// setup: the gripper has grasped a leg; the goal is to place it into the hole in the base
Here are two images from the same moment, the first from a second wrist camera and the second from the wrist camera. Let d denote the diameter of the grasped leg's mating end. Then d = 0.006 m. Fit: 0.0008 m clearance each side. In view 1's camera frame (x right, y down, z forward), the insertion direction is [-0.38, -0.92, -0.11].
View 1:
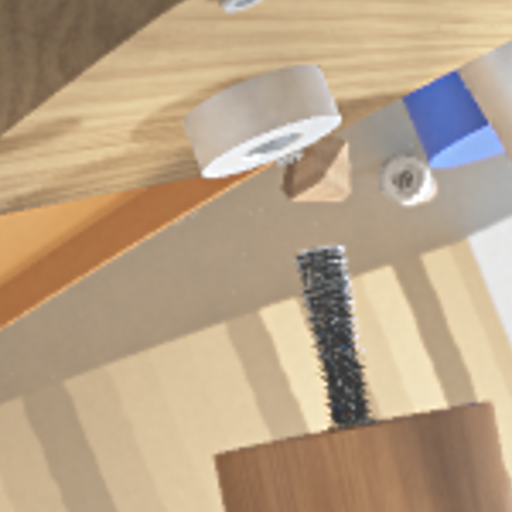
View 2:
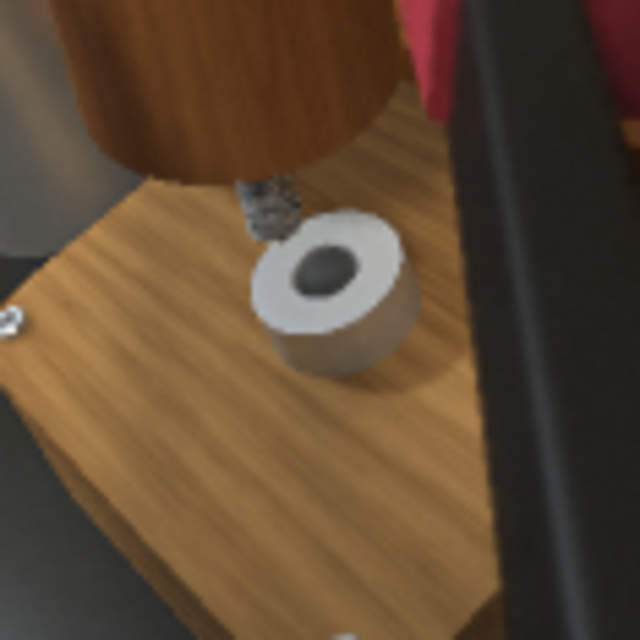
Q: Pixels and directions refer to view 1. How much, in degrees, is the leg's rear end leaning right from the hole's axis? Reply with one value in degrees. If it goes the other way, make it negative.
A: -11
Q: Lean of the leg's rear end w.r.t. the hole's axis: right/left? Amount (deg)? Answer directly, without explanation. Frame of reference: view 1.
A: left, 11 degrees
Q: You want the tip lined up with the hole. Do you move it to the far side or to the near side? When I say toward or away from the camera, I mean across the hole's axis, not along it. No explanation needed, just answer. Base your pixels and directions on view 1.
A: far side
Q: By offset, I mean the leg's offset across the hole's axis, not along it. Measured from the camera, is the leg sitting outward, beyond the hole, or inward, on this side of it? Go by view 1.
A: Inward
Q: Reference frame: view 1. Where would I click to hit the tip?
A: x=318, y=249
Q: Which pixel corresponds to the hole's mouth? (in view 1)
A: x=272, y=146
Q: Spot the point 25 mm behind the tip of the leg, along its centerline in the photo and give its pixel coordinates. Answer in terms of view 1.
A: x=360, y=466
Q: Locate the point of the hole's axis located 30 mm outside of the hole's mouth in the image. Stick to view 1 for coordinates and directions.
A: x=367, y=378
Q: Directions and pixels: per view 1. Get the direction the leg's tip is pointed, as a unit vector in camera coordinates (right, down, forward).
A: [-0.19, -0.98, -0.09]
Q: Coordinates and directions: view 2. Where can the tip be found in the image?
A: x=275, y=224
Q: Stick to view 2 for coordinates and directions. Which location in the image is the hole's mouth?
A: x=324, y=270
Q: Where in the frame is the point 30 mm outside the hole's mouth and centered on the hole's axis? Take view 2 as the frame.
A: x=222, y=66
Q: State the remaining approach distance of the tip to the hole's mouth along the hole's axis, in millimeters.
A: 14 mm
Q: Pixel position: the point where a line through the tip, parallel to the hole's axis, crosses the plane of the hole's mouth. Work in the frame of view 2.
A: x=324, y=320
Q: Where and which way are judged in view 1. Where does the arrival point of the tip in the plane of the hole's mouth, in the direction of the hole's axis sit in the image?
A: x=271, y=134
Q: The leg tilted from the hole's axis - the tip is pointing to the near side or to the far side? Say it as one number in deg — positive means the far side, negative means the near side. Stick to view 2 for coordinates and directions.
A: 5
